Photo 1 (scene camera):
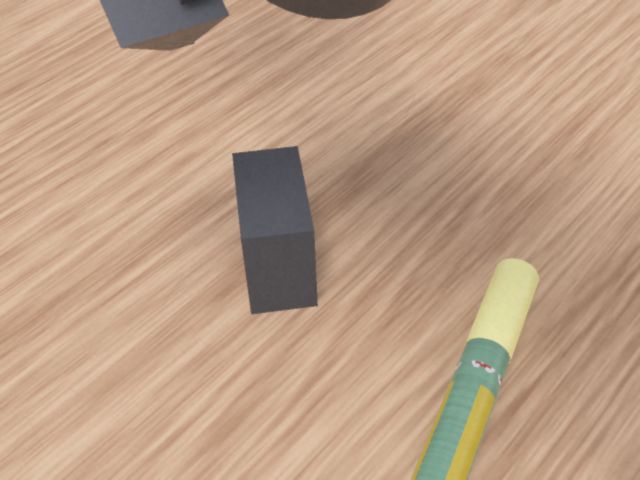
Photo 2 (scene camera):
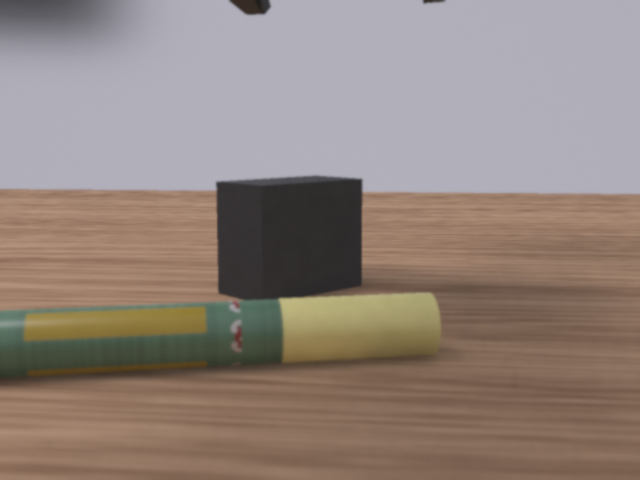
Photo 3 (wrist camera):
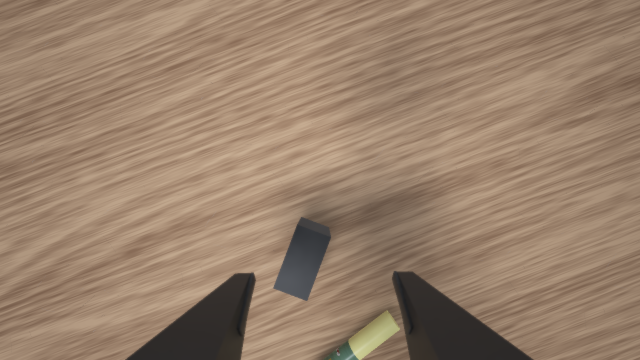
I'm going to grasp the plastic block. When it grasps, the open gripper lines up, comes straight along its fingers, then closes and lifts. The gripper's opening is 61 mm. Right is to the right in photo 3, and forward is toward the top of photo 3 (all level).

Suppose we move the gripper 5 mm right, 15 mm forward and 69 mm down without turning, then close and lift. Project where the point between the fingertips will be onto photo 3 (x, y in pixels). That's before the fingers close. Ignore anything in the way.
(329, 219)

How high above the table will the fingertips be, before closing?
32 mm

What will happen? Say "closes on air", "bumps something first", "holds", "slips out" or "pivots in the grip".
slips out
